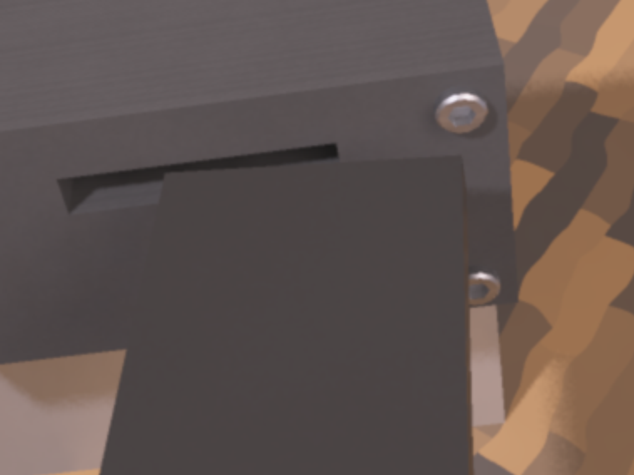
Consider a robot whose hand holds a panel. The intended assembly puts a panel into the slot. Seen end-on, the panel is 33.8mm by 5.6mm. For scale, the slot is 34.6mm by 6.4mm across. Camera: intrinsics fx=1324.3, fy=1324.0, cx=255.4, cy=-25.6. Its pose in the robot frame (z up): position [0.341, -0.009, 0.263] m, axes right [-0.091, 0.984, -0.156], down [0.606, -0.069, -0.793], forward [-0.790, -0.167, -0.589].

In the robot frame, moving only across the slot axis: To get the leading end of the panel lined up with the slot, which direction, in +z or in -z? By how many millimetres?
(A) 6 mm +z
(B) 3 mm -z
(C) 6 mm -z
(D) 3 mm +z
C
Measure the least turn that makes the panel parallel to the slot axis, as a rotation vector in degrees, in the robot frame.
[0, 0, 8]
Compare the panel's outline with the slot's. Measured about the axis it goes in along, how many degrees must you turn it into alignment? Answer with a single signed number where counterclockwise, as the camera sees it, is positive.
-2 degrees
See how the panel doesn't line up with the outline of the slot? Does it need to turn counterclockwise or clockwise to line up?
clockwise
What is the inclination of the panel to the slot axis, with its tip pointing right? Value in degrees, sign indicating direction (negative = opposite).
+7
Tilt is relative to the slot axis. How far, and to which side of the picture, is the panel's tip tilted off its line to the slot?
7° to the right
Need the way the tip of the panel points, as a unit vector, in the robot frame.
[-1.00, 0.02, 0.00]
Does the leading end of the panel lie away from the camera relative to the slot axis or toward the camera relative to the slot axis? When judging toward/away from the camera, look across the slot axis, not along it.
Toward
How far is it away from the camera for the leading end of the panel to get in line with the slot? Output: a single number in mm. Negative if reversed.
+8
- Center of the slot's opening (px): [200, 179]
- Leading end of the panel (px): [314, 180]
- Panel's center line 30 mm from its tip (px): [291, 409]
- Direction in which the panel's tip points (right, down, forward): [0.11, -0.61, 0.78]
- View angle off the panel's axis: 47°
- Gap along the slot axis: 9 mm
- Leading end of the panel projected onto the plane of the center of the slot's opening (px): [309, 125]
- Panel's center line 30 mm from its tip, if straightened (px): [332, 406]
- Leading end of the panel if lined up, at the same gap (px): [199, 234]
